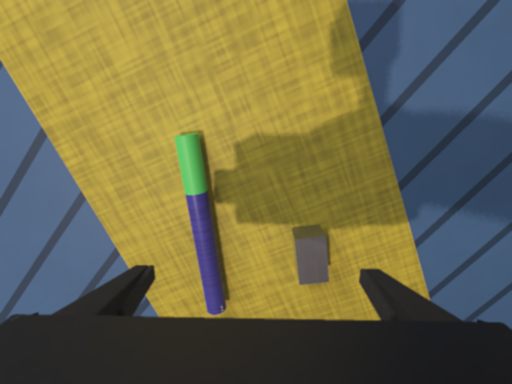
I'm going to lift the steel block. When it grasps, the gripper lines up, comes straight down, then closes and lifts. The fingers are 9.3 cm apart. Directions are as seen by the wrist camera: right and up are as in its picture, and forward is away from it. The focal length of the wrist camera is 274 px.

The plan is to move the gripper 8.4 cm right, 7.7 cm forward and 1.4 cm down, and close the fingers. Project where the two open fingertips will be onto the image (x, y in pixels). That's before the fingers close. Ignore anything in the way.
(306, 260) and (433, 262)

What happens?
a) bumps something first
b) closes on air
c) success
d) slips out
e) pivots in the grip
a
